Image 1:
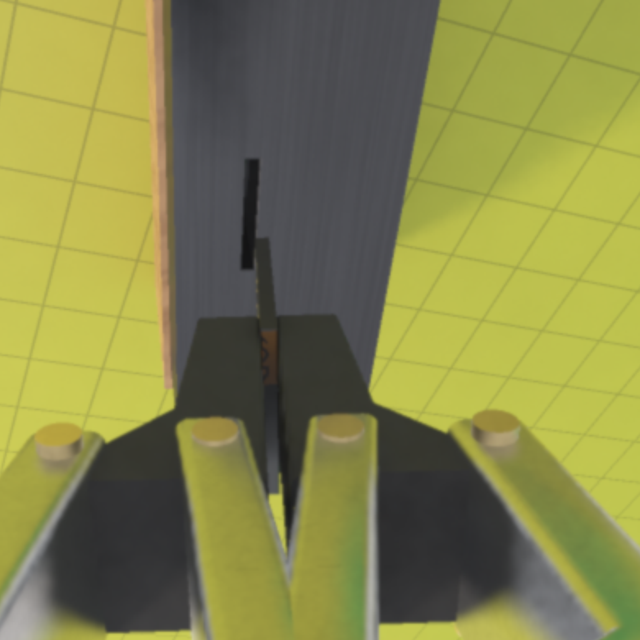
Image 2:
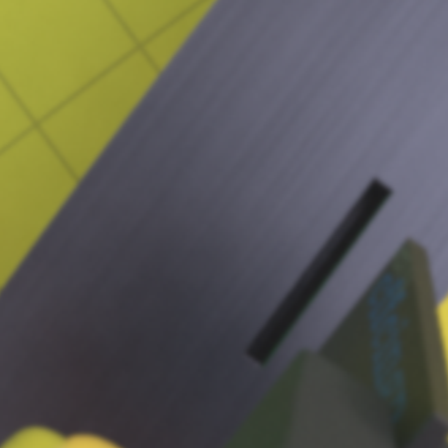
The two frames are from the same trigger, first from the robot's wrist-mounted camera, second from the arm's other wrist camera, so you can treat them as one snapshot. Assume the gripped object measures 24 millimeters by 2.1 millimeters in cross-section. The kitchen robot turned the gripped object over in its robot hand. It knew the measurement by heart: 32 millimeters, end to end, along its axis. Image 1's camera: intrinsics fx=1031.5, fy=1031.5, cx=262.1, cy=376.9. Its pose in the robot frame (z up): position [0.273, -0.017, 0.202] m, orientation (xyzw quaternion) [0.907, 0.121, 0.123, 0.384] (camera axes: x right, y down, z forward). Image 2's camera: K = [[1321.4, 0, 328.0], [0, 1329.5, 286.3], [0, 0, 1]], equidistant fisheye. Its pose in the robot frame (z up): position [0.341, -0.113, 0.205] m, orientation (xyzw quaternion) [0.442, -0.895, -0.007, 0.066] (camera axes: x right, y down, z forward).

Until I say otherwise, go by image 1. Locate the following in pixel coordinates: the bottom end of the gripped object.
(263, 311)
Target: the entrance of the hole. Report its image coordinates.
(250, 217)
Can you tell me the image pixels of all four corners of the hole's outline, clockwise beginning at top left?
(246, 159), (260, 159), (254, 270), (241, 270)
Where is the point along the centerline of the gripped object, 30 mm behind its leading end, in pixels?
(270, 408)
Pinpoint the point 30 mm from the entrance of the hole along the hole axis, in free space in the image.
(273, 337)
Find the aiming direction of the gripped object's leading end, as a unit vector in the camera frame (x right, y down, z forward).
[-0.03, -0.47, 0.88]
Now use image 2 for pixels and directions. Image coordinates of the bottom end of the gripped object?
(336, 343)
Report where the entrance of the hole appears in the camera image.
(318, 272)
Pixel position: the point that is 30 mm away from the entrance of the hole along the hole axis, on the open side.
(354, 292)
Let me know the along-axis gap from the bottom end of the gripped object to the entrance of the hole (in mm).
29 mm
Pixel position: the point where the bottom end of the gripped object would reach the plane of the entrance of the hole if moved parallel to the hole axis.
(306, 314)
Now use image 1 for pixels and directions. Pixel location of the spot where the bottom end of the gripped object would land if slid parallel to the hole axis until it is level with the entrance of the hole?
(241, 196)
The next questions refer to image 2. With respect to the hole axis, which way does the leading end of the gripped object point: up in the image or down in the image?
Up
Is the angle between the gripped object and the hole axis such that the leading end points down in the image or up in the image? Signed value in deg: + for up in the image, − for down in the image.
19
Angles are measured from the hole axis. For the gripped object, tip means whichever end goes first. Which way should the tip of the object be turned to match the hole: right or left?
Left
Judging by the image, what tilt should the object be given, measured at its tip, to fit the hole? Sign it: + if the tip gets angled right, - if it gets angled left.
-6°
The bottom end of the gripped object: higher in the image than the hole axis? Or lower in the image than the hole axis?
Lower
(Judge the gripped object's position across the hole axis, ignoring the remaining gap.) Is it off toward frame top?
No
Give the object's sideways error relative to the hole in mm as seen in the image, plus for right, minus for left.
-1 mm
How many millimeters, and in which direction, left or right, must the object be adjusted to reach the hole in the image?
1 mm, right
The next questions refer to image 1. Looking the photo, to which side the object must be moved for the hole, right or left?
Right
